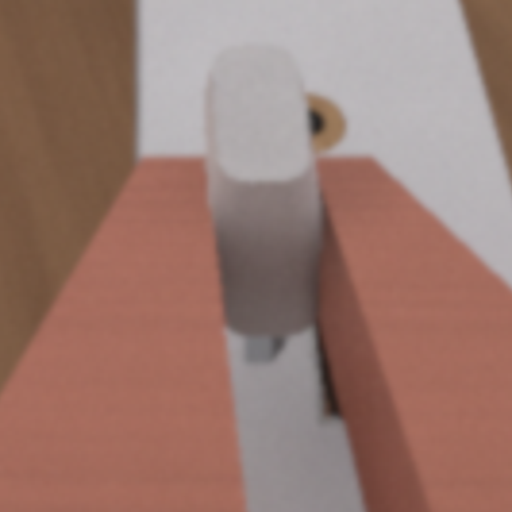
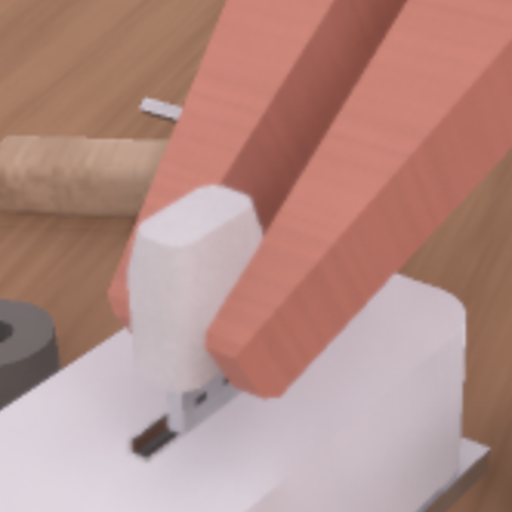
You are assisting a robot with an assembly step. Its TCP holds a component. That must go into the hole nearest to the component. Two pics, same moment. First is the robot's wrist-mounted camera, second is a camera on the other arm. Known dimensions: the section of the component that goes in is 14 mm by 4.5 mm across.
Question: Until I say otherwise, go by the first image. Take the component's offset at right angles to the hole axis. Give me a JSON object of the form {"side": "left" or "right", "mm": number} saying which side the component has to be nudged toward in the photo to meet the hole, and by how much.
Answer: {"side": "right", "mm": 8.6}
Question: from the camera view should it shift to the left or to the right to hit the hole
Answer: to the right
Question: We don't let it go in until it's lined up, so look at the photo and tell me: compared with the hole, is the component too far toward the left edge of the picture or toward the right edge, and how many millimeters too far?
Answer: Toward the left edge, 8.6 mm
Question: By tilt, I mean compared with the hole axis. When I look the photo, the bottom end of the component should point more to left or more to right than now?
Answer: left
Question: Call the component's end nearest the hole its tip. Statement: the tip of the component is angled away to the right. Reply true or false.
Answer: true
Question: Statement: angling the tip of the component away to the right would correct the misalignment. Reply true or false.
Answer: false
